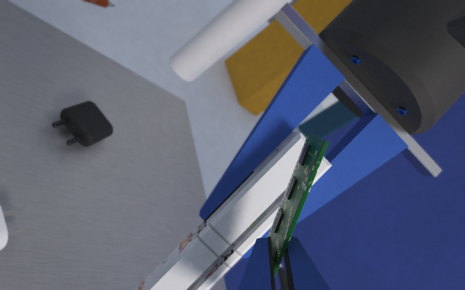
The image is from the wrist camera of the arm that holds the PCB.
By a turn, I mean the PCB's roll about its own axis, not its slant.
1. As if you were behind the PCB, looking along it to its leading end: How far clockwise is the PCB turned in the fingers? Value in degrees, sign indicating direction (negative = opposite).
+24.0
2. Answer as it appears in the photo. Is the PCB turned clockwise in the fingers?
yes
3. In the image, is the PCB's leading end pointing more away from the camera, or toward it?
away
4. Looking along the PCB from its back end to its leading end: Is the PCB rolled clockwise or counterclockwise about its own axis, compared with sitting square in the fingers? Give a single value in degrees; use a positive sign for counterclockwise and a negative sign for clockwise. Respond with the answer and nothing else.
-24.0
